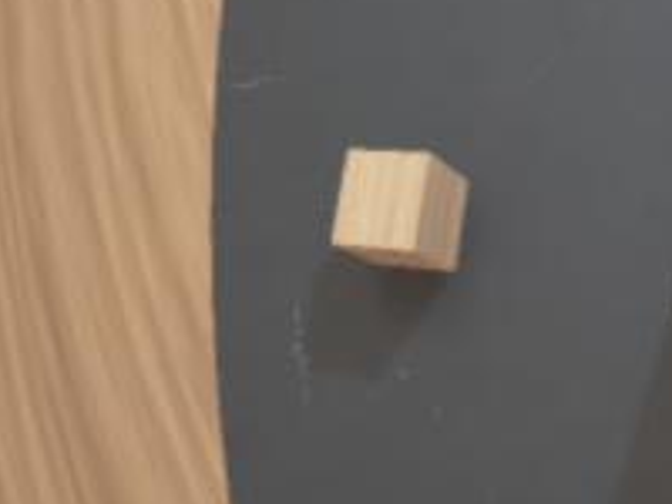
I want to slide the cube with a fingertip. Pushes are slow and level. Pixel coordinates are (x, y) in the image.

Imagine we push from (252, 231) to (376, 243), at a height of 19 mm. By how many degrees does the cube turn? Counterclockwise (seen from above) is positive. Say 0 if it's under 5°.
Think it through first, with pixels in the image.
In the image, it goes mostly right.
The center of mass is at (401, 211). Projected to the push's height, it's at (388, 203).
The push's line passes below the center of mass.
Pushing right, below the center of mass, turns it counterclockwise.
Answer: 36
